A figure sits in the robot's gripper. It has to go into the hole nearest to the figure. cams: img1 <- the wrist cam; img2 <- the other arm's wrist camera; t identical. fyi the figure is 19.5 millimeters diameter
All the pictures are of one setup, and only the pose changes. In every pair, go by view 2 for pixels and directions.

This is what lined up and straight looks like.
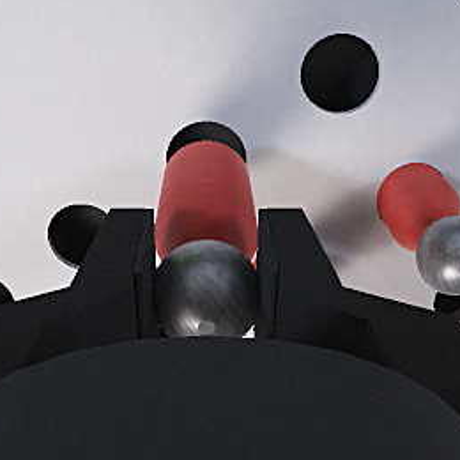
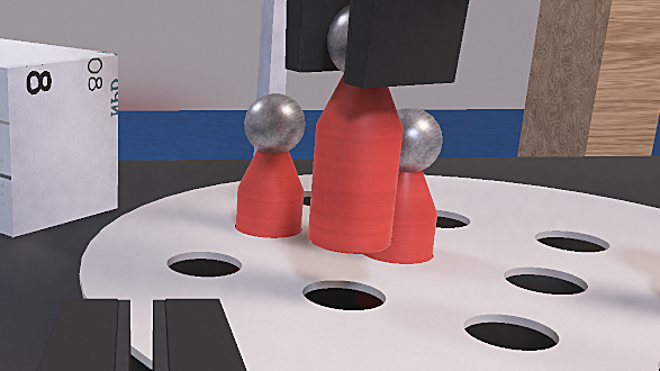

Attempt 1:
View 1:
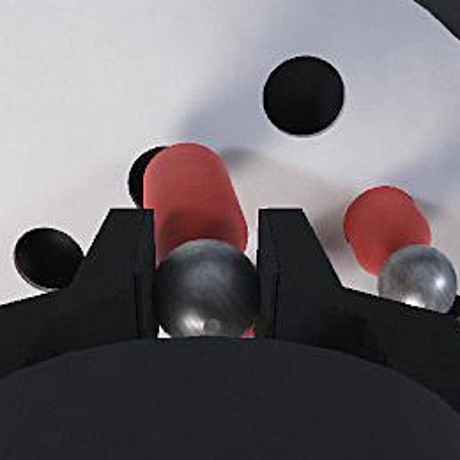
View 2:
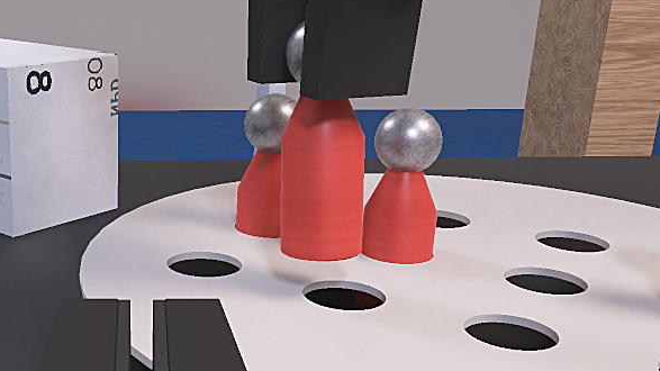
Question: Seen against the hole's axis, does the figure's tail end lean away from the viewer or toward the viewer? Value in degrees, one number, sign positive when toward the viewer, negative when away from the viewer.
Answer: -4
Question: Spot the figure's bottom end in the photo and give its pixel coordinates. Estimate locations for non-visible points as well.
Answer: (320, 251)

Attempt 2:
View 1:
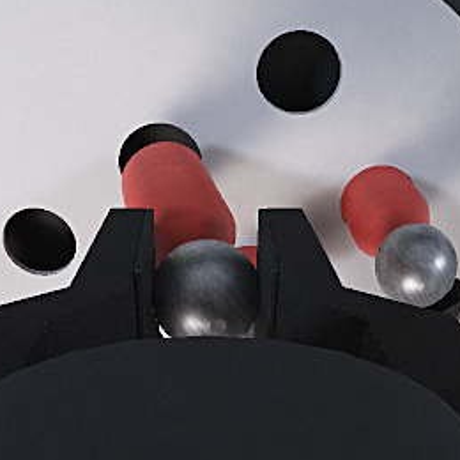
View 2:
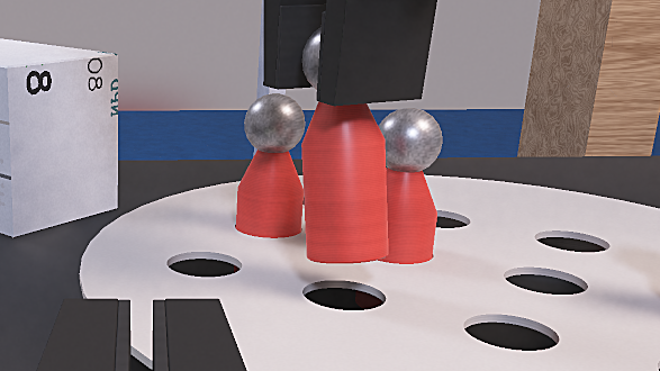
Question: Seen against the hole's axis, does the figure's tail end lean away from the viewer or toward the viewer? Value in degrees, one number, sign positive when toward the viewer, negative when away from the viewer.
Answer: -9
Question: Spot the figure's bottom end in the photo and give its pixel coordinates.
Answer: (347, 257)
